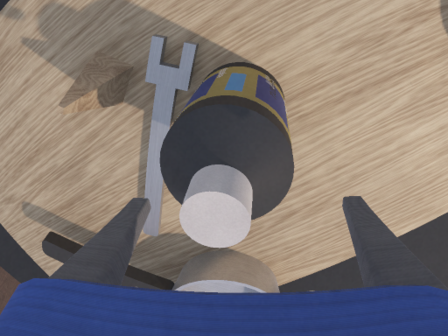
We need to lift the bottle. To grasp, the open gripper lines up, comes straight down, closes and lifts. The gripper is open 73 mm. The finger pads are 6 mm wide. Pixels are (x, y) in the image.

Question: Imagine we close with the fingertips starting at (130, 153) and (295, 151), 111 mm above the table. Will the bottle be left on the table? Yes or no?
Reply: Yes
